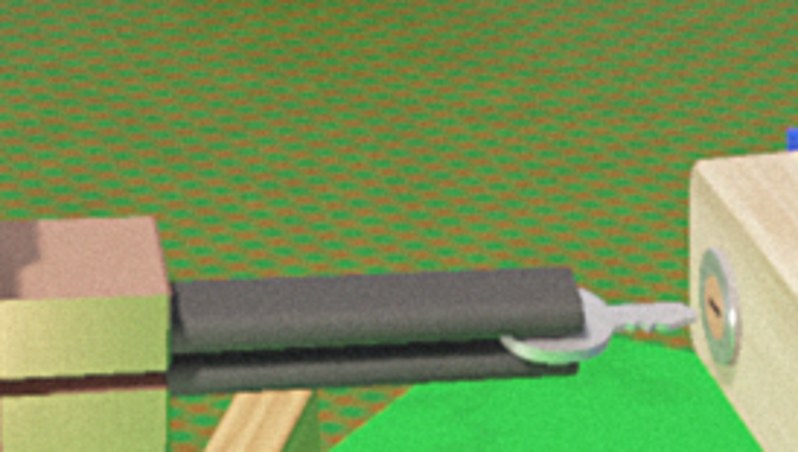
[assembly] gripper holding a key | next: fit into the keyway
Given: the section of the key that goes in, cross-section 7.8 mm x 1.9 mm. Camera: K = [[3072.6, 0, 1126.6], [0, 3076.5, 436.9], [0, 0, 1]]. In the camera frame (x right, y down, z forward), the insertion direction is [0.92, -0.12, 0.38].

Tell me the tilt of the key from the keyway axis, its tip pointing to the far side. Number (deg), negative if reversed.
0
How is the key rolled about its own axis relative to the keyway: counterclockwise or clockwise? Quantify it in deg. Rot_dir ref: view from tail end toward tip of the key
Unclear from this view: probably between 20° clockwise and 18° counterclockwise. A closer look or another angle would help.
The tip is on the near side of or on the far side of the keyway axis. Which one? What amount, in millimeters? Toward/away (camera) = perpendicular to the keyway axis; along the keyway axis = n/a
Unclear from this view: probably between 3 mm to the near side and 8 mm to the far side. A closer look or another angle would help.
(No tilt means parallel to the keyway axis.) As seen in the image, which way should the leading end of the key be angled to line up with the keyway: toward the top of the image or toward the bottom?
top
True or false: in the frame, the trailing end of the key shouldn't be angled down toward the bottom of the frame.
False
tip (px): (696, 316)
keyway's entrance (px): (714, 307)
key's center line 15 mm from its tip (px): (627, 319)
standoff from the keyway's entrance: 3 mm
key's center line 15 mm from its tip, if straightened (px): (628, 324)
